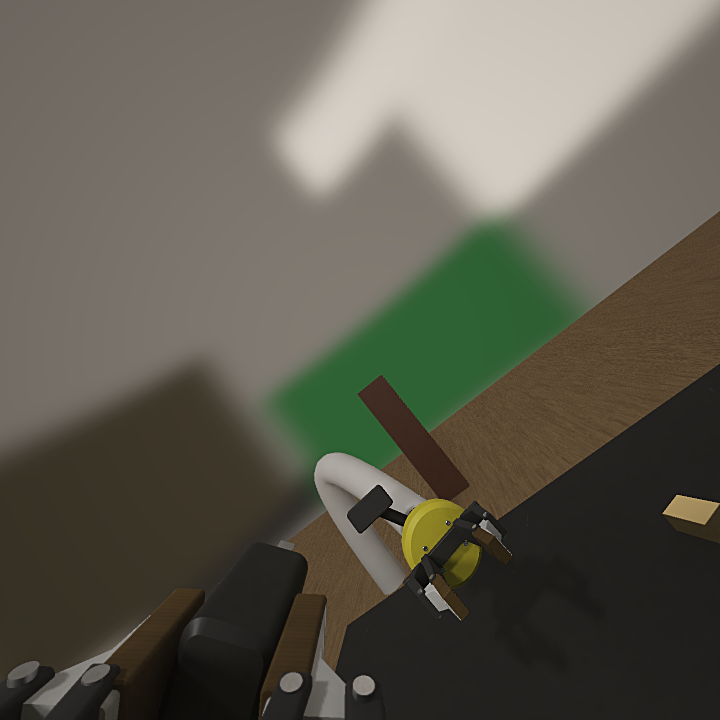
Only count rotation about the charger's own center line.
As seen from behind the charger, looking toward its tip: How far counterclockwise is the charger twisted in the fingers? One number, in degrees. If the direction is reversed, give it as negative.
-12
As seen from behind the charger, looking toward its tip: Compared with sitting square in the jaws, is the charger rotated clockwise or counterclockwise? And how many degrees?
clockwise, 12°
